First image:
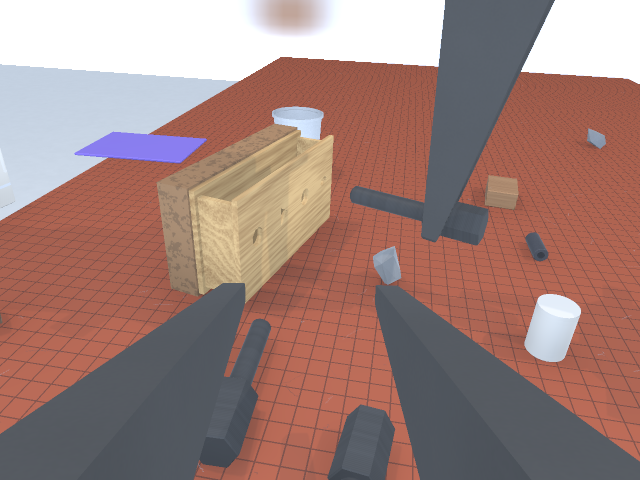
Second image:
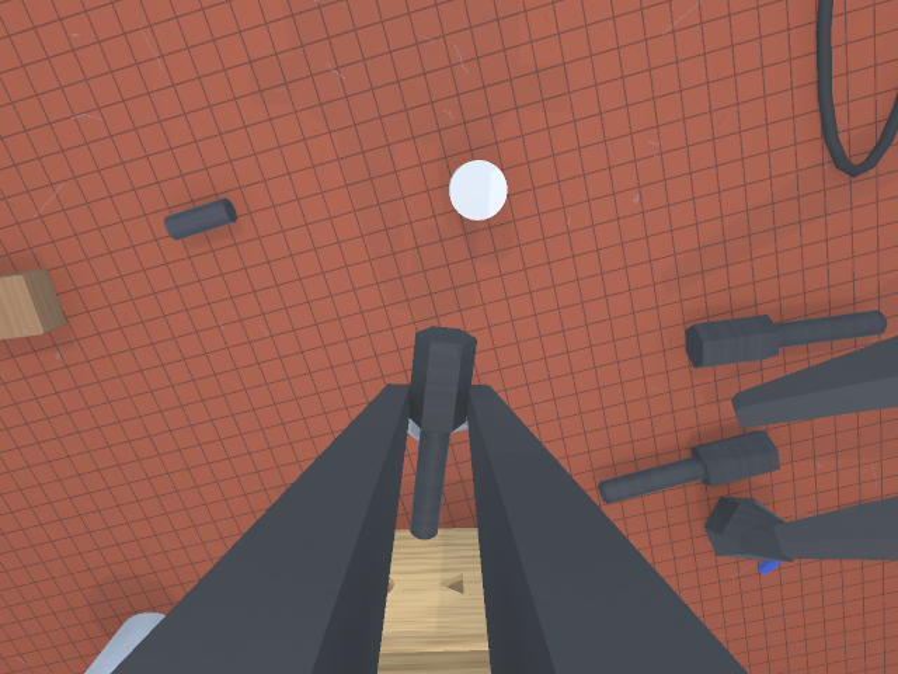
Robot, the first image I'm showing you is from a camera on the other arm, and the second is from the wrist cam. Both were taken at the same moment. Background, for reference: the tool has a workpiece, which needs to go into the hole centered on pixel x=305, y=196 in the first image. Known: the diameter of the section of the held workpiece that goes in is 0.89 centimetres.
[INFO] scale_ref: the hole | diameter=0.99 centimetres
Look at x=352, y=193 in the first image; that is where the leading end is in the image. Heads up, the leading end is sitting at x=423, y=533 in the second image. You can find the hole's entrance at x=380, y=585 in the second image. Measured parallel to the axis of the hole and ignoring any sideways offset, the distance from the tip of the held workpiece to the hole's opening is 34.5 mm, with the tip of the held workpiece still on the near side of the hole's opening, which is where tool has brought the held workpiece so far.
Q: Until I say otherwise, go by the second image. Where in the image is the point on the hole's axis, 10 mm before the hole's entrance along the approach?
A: x=378, y=562

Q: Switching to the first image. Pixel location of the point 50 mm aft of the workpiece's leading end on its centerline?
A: x=448, y=218

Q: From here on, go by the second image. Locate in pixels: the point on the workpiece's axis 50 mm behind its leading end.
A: x=440, y=387

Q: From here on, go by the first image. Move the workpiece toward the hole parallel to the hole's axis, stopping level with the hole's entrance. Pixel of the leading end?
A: x=291, y=181

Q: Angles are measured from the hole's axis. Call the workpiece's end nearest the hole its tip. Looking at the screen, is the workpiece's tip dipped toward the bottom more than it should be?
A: No

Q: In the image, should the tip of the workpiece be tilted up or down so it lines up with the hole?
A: down

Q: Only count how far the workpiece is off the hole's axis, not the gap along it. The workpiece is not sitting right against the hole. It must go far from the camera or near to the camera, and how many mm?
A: Far from the camera, by 22.7 mm.

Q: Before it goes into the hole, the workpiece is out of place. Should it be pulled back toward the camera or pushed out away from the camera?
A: Pushed out

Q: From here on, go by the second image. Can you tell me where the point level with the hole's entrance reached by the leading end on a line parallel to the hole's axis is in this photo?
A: x=427, y=619

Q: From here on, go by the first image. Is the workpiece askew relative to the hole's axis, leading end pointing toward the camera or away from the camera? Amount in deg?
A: away, 7°

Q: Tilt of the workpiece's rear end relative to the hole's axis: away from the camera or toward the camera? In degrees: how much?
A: toward, 7°

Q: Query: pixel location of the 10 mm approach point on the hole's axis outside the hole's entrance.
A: x=321, y=200
